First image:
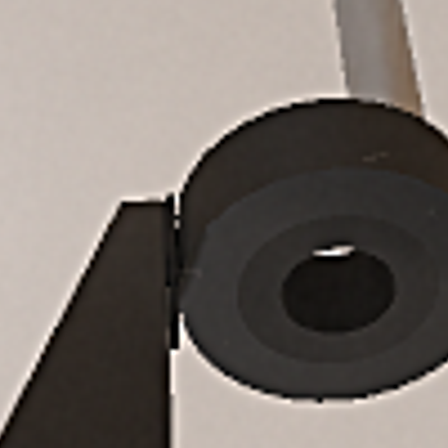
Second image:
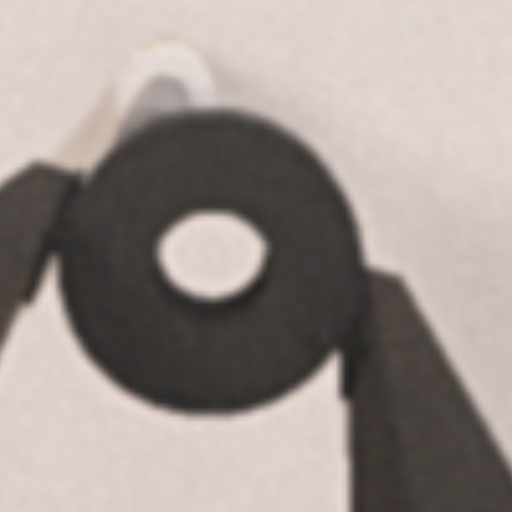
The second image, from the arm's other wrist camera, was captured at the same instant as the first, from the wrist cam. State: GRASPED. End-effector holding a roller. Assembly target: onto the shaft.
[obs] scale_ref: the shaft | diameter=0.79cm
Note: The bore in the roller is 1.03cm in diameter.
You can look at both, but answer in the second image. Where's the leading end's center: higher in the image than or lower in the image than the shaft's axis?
lower
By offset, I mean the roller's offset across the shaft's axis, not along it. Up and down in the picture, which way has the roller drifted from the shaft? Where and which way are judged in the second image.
Down
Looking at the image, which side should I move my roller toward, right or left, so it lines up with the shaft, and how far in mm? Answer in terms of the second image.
Left, 5.7 mm
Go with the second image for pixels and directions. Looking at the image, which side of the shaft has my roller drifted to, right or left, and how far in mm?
Right, 5.7 mm
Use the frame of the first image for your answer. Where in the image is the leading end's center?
[327, 215]
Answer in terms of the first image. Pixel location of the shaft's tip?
[412, 258]
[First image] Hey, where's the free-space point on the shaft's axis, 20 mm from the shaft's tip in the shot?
[438, 412]
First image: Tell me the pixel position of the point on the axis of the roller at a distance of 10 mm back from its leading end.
[337, 288]
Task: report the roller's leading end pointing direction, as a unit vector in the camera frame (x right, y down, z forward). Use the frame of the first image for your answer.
[-0.10, -0.65, 0.76]
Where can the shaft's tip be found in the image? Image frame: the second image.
[153, 147]
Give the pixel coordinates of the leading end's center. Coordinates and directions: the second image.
[211, 245]
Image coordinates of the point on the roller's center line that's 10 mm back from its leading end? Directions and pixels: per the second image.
[212, 268]
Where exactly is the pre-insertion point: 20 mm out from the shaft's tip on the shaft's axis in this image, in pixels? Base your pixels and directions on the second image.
[146, 174]
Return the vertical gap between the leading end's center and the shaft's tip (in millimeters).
1.5 mm
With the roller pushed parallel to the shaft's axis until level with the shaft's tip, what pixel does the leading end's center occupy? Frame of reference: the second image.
[211, 242]
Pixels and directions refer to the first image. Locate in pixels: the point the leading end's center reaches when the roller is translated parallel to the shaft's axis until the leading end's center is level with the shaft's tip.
[326, 204]
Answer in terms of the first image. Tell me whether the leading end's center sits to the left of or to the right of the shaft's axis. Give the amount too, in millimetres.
left, 7.4 mm
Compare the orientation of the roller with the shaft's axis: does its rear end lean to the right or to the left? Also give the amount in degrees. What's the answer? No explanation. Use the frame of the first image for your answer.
right, 1°
